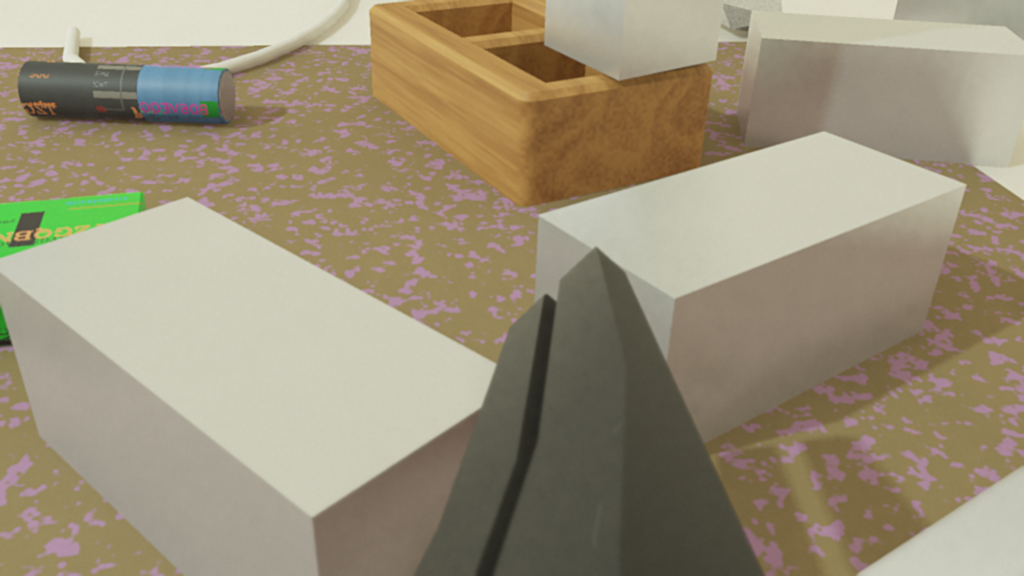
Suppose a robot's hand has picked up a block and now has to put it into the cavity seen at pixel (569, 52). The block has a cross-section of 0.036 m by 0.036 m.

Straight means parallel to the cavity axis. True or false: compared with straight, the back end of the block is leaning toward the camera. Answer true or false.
true
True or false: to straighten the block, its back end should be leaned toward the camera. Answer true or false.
false
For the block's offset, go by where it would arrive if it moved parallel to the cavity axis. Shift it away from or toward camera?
Away
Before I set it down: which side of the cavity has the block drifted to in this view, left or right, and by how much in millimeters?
Right, 17.5 millimeters
